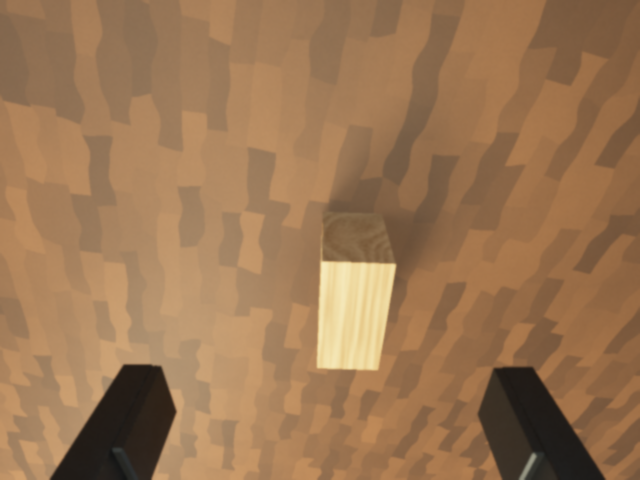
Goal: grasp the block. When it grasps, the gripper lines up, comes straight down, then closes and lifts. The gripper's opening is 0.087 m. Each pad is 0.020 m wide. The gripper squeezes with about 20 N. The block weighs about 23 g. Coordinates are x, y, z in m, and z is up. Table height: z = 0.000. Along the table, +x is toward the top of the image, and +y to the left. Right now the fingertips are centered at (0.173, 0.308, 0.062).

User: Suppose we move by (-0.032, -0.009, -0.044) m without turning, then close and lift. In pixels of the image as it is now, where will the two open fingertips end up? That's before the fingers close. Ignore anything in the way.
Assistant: (243, 348) and (449, 349)

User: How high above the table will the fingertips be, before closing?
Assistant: 0.018 m

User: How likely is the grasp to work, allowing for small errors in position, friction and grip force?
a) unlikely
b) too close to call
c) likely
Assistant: c
